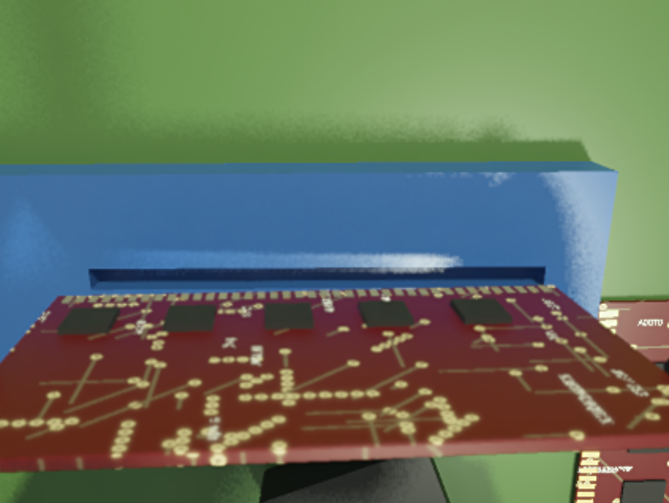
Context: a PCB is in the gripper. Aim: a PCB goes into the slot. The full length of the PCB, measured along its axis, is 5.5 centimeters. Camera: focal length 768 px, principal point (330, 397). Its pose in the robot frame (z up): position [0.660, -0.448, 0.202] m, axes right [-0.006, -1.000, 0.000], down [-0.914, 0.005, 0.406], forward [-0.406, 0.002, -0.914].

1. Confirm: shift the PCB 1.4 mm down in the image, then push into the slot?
Not yet. Swing the PCB's rear end 5° left, pivoting on its leading end. Then make that move, and guide it straight in.
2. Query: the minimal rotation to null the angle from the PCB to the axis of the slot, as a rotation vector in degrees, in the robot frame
[-5, 0, 0]
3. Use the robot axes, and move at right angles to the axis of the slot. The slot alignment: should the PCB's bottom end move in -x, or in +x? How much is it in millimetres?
-x, 1.4 mm
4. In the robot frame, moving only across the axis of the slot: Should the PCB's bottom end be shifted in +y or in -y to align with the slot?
-y
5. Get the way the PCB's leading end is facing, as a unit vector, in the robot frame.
[0.00, 0.08, -1.00]
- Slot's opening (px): (317, 278)
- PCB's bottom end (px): (311, 295)
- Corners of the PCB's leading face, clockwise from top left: (69, 295), (543, 285), (541, 294), (71, 305)
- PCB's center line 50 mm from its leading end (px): (339, 431)
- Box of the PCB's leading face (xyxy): [69, 285, 543, 305]
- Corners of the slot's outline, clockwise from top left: (88, 269), (546, 266), (543, 287), (91, 289)
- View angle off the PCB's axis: 16°
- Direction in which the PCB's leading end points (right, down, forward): [-0.08, -0.40, 0.91]
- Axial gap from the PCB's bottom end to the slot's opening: 15.4 mm
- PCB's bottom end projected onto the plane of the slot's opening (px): (313, 270)
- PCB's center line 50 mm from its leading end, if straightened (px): (300, 433)
